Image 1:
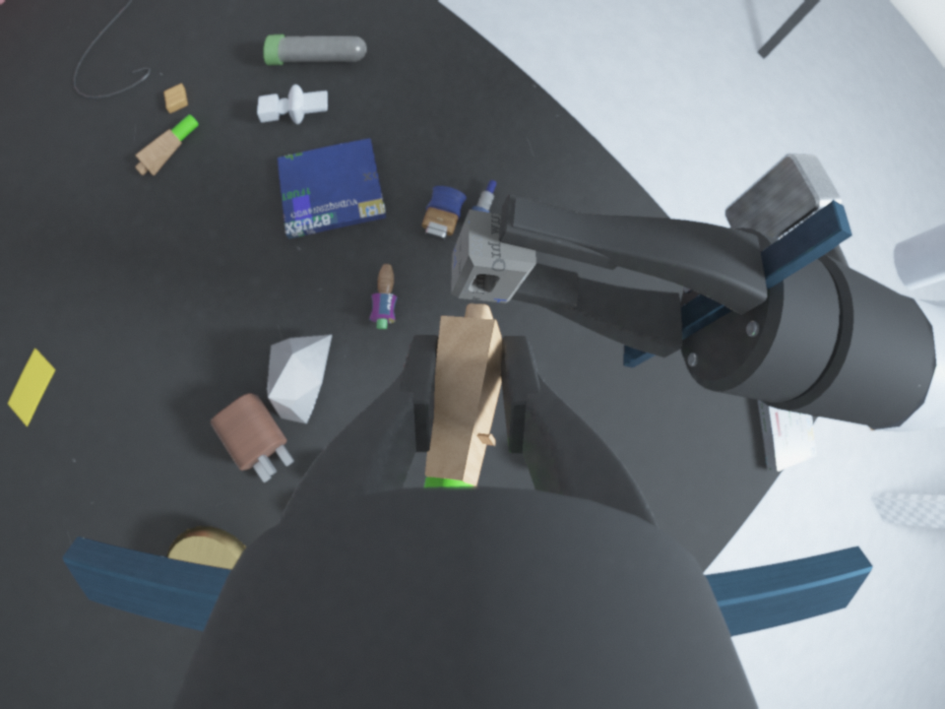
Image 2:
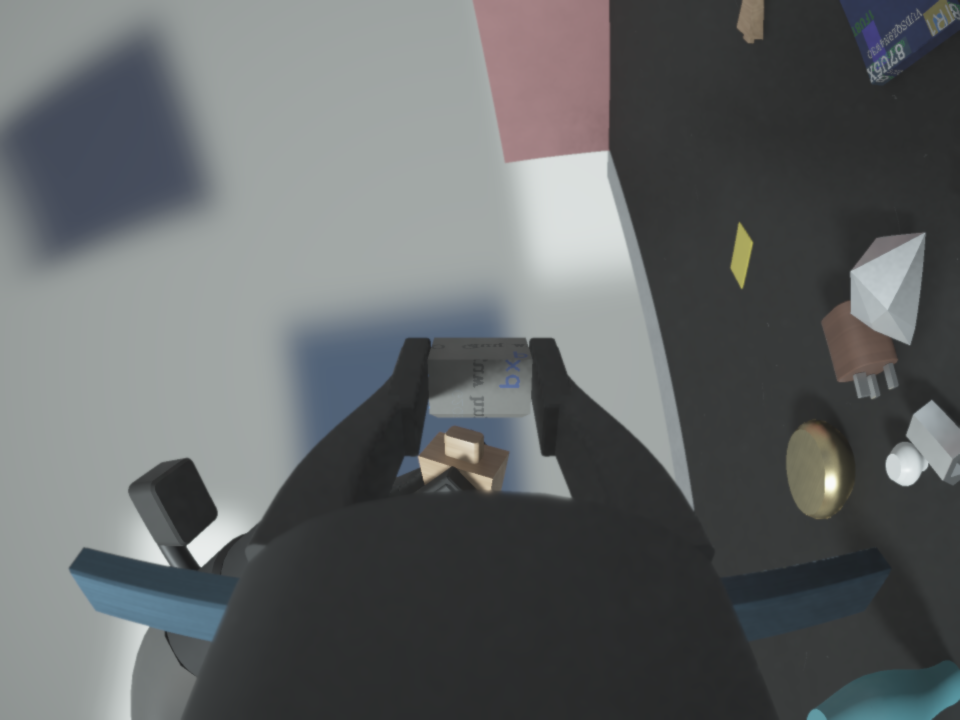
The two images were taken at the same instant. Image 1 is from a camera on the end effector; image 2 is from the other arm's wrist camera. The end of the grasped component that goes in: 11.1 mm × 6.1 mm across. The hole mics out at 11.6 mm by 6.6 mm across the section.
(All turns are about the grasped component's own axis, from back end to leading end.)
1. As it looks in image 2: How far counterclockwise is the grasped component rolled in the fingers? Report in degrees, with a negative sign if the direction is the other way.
-11

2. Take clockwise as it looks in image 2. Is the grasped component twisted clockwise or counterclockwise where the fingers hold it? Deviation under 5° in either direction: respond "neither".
clockwise

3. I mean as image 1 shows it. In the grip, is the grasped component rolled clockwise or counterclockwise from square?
counterclockwise

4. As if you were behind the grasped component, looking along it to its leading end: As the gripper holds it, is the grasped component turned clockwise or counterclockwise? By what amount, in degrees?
counterclockwise, 11°
